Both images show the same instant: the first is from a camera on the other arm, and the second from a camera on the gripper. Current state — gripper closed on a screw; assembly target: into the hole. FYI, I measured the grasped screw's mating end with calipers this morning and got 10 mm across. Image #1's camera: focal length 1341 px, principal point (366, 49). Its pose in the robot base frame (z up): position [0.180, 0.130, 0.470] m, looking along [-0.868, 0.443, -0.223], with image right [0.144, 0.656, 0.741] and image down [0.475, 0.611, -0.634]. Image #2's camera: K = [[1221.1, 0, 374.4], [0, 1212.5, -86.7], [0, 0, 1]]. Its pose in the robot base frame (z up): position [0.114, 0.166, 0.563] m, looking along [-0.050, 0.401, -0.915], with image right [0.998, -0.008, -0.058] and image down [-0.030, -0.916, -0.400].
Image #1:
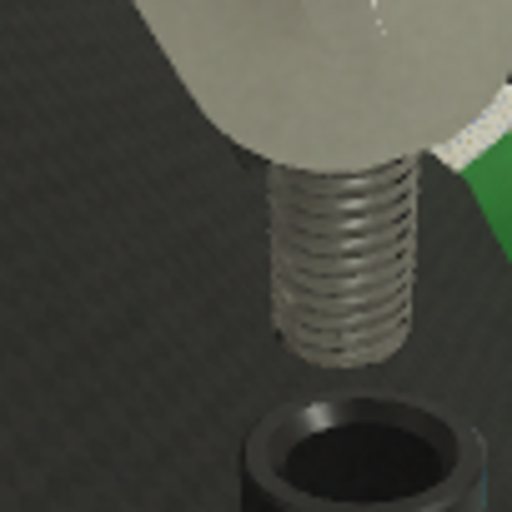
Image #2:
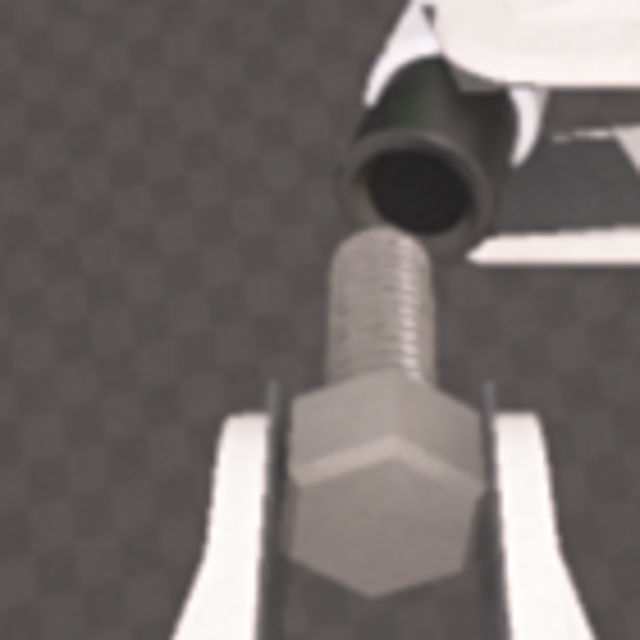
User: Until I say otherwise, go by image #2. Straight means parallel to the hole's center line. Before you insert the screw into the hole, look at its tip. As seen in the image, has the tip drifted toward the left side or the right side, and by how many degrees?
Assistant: The left side, 15 degrees
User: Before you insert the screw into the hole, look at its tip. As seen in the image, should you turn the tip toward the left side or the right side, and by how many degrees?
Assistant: The right side, 15 degrees
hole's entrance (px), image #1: (363, 447)
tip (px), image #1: (341, 323)
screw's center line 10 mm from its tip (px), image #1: (343, 211)
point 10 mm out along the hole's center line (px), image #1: (363, 321)
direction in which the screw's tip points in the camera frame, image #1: [-0.02, 0.86, 0.51]
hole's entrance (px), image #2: (413, 201)
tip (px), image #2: (380, 265)
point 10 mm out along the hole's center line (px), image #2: (389, 260)
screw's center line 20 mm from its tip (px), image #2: (381, 419)
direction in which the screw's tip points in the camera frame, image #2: [0.00, -0.40, 0.92]
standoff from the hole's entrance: 9.4 mm
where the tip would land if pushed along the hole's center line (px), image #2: (403, 210)
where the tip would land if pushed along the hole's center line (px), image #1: (342, 440)
